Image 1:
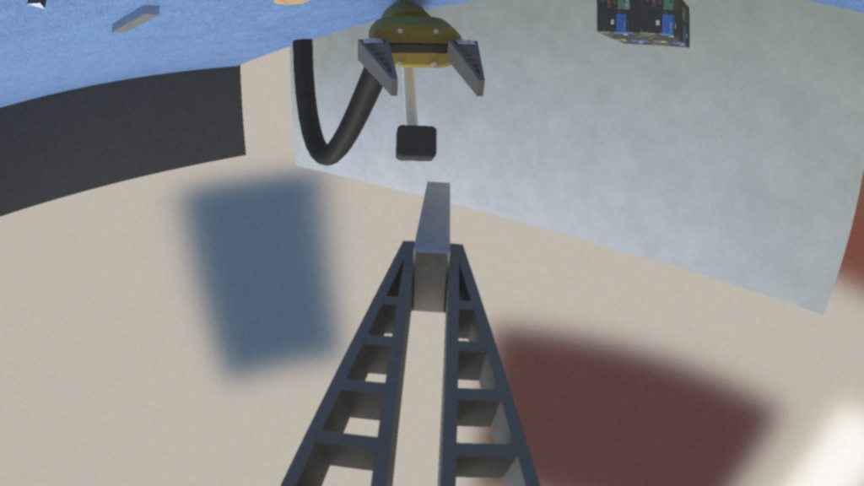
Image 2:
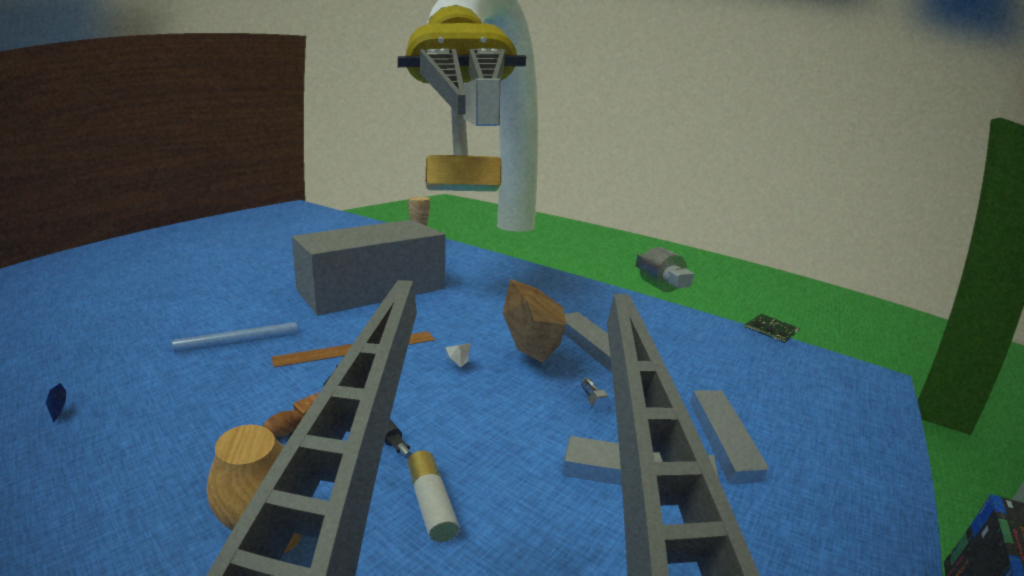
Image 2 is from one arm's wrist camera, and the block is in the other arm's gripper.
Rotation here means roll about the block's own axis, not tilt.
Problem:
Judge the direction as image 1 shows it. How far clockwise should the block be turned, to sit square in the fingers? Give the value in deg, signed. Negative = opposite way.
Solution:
0
